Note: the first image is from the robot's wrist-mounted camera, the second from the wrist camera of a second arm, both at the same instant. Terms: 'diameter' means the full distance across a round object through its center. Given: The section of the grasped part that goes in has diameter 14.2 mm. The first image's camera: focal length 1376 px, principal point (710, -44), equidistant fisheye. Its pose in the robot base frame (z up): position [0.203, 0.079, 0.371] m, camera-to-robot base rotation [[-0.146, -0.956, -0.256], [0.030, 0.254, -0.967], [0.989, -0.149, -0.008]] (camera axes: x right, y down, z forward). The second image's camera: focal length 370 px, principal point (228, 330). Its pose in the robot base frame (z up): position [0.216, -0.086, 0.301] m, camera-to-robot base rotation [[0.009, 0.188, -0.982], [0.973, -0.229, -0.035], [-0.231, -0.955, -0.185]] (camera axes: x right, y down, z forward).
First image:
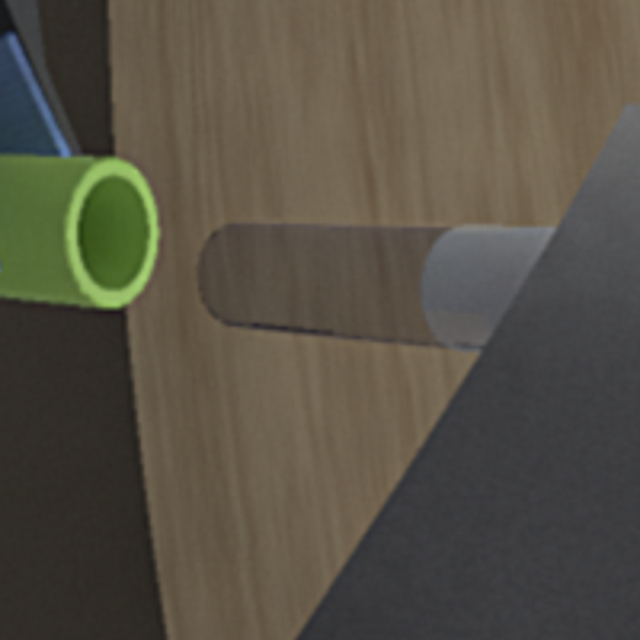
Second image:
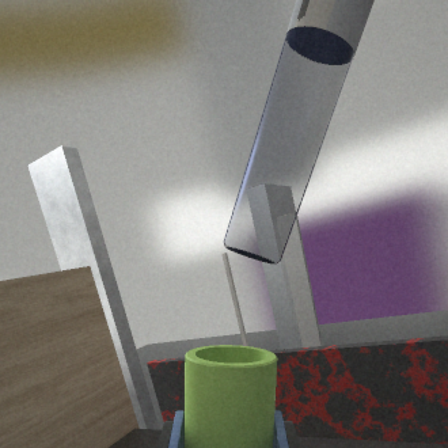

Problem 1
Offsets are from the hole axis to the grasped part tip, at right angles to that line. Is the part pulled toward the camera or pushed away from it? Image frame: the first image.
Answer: pulled
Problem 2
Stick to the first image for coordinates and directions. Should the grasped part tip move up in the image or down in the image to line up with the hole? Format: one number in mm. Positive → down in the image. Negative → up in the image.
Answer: -4.7
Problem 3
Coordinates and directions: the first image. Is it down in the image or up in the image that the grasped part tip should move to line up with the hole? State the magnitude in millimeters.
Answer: Up, 4.7 mm
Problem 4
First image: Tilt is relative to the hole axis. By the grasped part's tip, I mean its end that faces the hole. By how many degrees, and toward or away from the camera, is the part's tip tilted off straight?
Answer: 18 degrees, away from the camera.
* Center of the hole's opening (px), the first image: (114, 233)
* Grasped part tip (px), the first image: (234, 274)
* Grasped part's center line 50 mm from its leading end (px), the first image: (511, 290)
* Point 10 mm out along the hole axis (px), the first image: (168, 236)
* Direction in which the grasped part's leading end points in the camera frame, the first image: [-0.84, 0.12, 0.53]
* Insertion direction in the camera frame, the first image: [-0.97, 0.06, 0.25]
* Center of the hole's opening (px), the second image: (231, 354)
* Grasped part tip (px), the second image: (250, 255)
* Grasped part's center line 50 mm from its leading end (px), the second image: (333, 6)
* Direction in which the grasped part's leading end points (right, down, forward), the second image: [-0.30, 0.91, 0.30]
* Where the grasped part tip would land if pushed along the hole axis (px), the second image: (247, 351)
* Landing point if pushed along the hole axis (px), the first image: (105, 265)
